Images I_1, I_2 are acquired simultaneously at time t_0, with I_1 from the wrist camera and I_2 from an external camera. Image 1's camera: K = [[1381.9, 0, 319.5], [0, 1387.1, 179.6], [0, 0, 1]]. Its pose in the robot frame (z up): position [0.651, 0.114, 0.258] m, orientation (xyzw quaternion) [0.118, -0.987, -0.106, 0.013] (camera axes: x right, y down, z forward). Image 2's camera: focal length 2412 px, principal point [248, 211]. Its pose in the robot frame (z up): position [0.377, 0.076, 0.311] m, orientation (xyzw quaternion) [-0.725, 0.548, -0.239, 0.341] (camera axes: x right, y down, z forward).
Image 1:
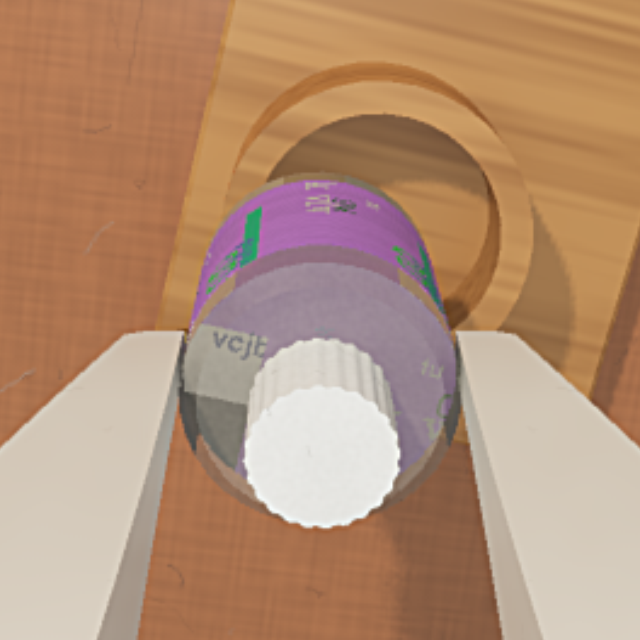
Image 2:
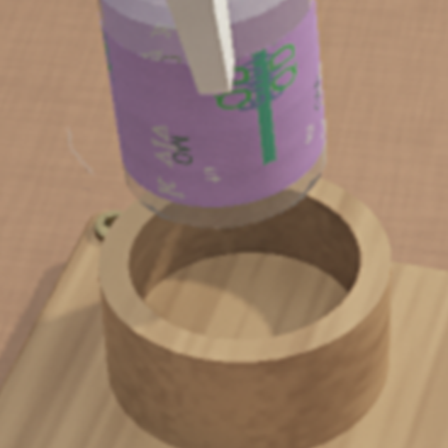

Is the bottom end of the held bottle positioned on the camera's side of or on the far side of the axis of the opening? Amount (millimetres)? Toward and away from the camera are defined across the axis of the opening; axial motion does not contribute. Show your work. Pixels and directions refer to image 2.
Image 2: leading end at [226, 169], opening at [244, 259]
Image 1: leading end at [317, 278], opening at [376, 237]
Let g be the gap along the axis, d the offset away from image 2's camera, and s the offset to the right in image 2
s ≈ -2.2 mm
In image 2 it looks 13.4 mm out along the axis: 0.75 g + 0.67 d = 13.4
In image 1 it looks -8.7 mm across the axis (right is positive): -1.0 d + 0.08 s = -8.7
Solving: g = 10.3 mm, d = 8.5 mm
Answer: far side, 8.5 mm
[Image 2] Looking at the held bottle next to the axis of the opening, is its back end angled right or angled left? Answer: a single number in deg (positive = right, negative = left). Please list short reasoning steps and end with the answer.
Leading end at [226, 169]
10 mm back along its center line: [219, 117]
If it were straight, that would be at [223, 116]
The difference has a component of 4.0 px left
At about 6.84 px/mm, that's 4.0 / 6.84 = 0.6 mm
Its back end leans asin(0.6 / 10) = 3° that way, so its leading end points right
Answer: -3
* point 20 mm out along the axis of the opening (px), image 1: [383, 277]
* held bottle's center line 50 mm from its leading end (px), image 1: [321, 450]
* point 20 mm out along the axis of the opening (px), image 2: [240, 155]
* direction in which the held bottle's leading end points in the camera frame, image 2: [0.08, 0.75, 0.66]
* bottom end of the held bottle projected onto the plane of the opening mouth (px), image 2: [228, 222]
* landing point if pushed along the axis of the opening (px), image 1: [317, 257]
